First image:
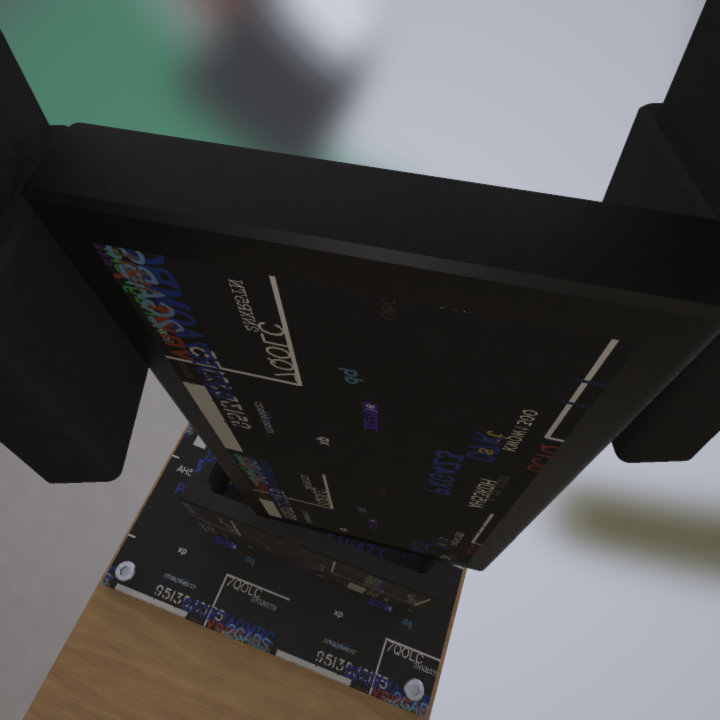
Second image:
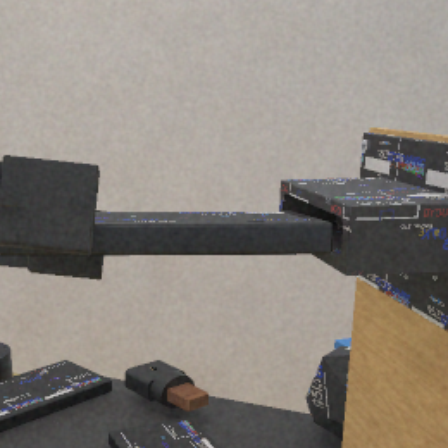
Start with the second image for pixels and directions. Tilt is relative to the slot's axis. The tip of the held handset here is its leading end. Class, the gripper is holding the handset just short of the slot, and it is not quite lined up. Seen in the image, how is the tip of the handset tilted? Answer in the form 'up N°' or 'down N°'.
down 2°
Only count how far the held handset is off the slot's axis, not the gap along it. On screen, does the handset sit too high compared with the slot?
No
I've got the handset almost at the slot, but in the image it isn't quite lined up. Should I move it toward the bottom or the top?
top
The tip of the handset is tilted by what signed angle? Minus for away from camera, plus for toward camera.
+7°
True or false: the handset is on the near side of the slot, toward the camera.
True
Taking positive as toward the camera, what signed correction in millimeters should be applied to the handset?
-11.8 mm
